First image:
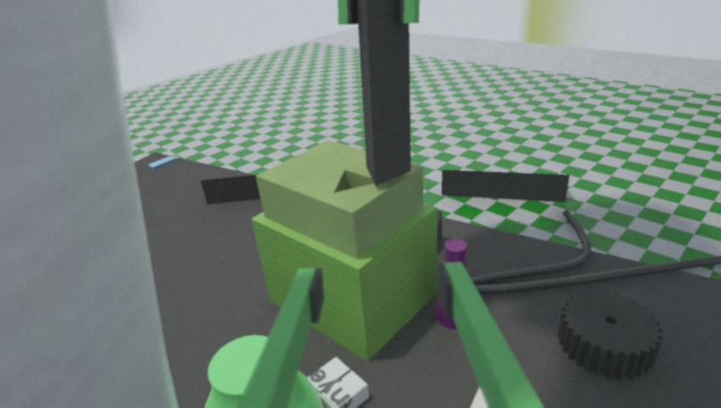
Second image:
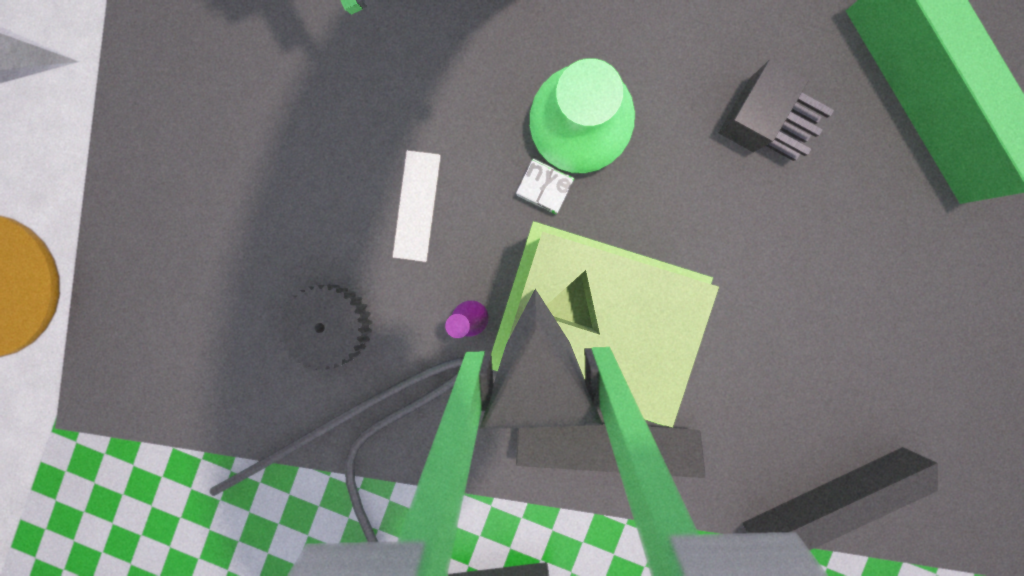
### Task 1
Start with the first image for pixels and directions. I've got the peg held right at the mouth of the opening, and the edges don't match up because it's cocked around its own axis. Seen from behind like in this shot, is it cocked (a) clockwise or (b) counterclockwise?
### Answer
b
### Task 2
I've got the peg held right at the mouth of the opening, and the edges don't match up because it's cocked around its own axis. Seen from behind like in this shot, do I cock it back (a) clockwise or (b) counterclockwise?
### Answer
a
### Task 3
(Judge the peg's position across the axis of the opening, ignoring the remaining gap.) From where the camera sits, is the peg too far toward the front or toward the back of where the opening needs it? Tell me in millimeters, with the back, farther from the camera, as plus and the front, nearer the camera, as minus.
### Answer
+0.6 mm
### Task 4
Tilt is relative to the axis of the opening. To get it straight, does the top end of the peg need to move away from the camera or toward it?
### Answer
Toward
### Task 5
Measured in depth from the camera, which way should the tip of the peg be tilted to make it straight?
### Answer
Away from the camera
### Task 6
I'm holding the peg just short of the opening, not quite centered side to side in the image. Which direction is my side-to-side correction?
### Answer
Leftward.
